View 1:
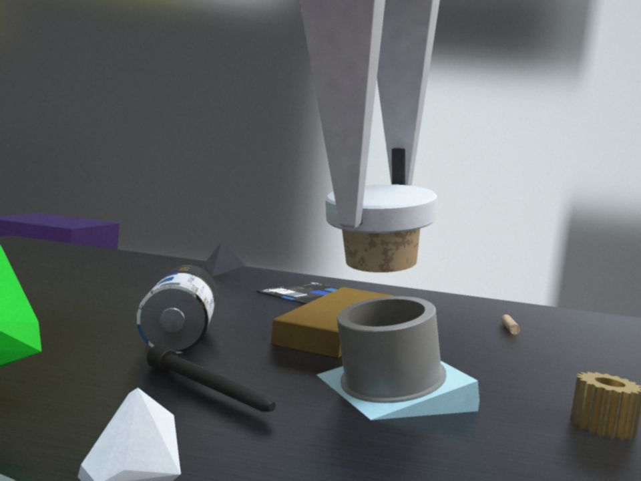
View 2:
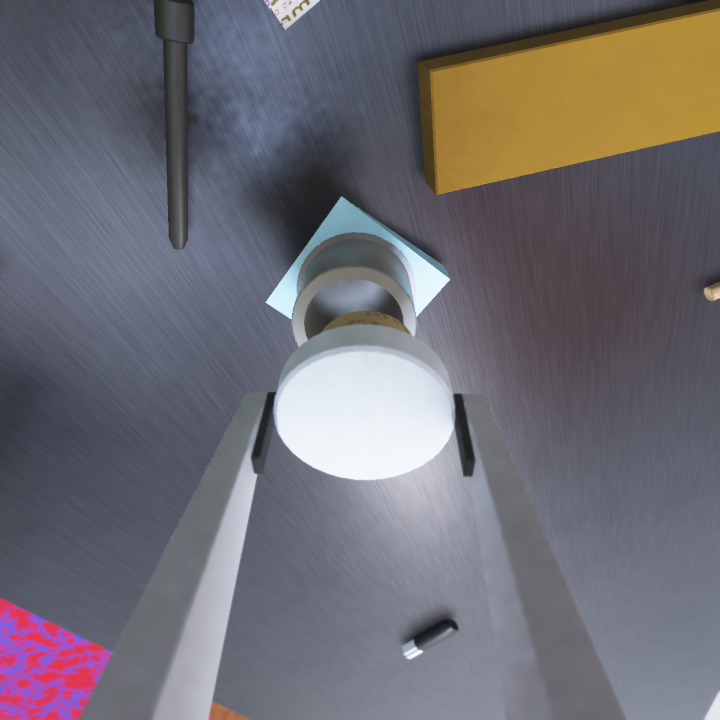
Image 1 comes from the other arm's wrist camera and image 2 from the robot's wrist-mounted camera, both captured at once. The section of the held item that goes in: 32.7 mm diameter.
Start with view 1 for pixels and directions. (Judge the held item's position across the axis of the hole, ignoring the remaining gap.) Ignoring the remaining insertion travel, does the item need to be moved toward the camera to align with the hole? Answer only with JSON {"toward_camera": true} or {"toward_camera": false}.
{"toward_camera": true}

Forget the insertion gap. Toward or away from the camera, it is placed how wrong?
Too far away from the camera

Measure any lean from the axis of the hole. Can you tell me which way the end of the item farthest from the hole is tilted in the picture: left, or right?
Right

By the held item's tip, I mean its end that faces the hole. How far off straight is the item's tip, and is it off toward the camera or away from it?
3°, away from the camera

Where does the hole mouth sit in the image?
[385, 312]

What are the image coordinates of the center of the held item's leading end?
[381, 261]

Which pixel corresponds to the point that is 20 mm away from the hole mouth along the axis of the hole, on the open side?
[380, 266]

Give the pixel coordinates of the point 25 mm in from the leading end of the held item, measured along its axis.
[380, 203]

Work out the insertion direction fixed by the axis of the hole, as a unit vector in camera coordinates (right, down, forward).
[0.13, 0.97, 0.21]

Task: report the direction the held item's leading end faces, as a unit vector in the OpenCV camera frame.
[0.04, 0.96, 0.27]

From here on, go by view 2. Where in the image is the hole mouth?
[353, 326]

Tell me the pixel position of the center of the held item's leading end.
[366, 354]

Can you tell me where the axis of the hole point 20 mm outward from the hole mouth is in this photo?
[351, 355]

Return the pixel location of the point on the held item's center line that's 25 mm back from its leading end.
[364, 411]

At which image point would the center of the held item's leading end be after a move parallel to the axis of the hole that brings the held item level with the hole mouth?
[366, 322]

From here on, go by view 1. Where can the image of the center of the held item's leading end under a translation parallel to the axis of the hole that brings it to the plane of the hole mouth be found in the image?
[386, 308]
